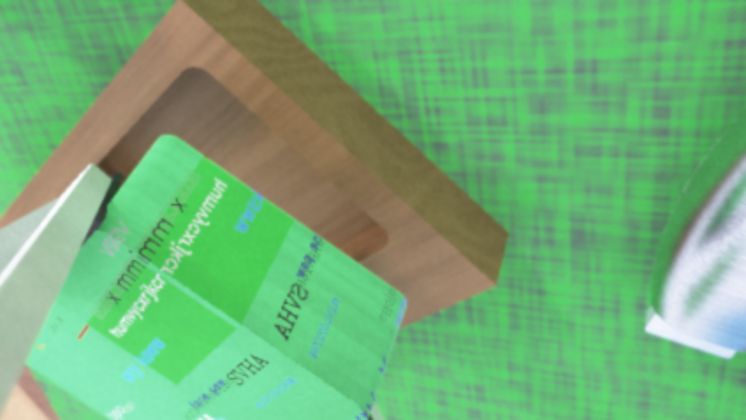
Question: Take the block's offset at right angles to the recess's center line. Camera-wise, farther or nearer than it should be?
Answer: Nearer
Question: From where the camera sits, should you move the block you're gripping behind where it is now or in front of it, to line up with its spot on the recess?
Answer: Behind
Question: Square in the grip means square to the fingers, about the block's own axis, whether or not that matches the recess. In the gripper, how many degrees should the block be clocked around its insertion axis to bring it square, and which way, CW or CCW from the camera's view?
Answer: 8.9° CW
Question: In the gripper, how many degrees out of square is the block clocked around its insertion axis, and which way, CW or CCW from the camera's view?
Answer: 8.9° CCW
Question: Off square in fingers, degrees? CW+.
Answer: -8.9°
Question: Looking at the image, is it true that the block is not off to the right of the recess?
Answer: No
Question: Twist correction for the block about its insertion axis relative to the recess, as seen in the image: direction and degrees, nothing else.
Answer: clockwise 8.9°
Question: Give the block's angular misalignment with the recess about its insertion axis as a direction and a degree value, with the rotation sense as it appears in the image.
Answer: anticlockwise 8.9 deg
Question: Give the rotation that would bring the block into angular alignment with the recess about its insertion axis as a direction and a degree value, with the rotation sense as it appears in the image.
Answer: clockwise 8.9 deg
